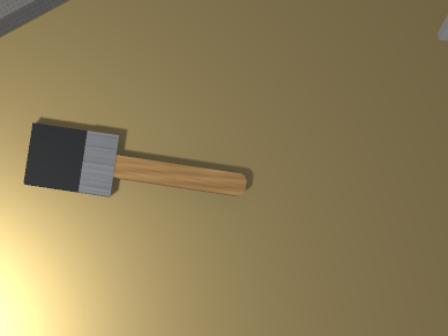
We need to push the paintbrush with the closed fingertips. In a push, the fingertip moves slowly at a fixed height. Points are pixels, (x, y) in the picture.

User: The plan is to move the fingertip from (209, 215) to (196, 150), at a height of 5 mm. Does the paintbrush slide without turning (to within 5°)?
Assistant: No.
